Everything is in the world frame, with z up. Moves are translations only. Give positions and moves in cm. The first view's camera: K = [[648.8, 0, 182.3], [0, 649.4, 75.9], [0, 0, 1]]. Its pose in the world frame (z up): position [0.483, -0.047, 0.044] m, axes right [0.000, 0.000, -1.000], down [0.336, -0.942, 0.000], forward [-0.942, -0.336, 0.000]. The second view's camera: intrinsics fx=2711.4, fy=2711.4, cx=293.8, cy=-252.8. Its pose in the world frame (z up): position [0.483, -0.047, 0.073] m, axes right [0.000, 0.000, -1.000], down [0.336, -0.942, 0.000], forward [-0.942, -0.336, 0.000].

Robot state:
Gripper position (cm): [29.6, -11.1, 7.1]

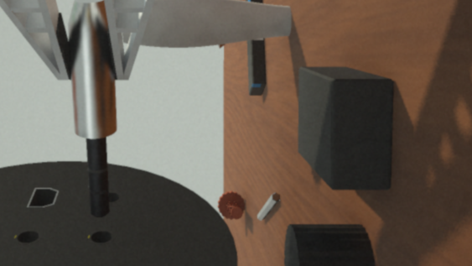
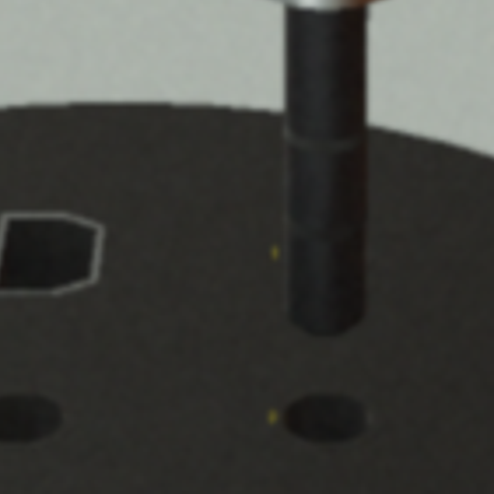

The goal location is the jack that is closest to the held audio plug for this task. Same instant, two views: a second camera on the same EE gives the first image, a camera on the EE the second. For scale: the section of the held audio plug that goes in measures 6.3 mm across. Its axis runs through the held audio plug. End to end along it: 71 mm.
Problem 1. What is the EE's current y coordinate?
-11.1 cm

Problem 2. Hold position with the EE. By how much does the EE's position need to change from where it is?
[0.0, 0.0, 0.0]
